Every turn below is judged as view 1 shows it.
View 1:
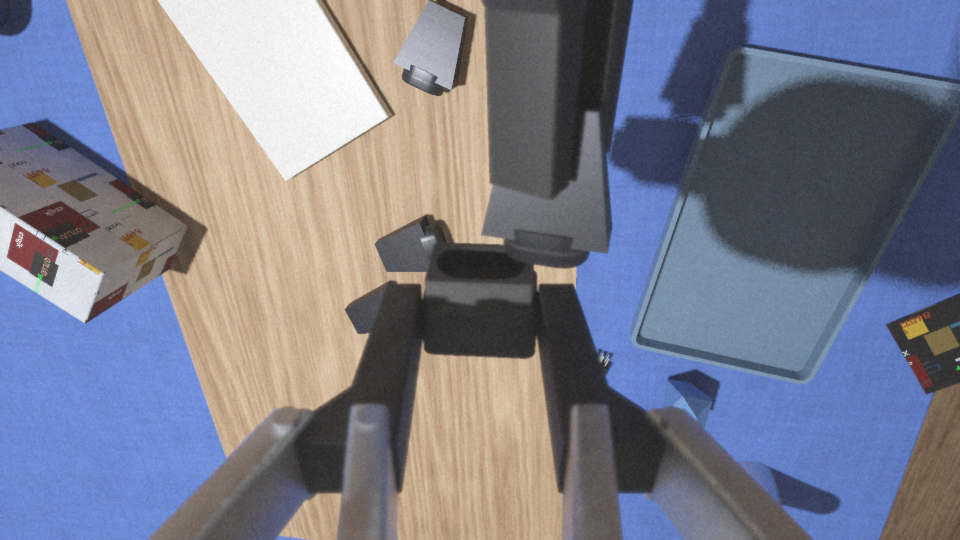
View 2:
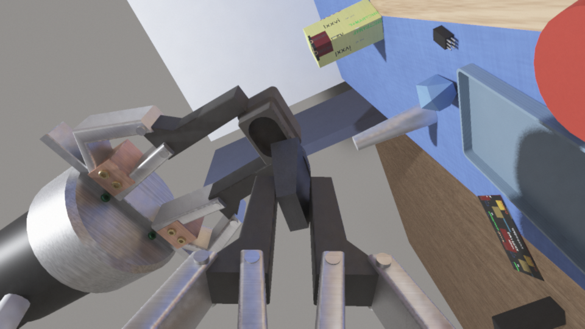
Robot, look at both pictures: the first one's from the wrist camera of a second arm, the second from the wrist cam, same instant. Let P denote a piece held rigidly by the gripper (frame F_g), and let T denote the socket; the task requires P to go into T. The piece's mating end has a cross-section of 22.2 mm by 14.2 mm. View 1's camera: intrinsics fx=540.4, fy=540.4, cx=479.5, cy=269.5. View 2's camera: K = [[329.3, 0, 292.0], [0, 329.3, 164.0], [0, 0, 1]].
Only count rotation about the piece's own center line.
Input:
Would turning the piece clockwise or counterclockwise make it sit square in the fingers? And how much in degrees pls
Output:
clockwise, 17.1 deg
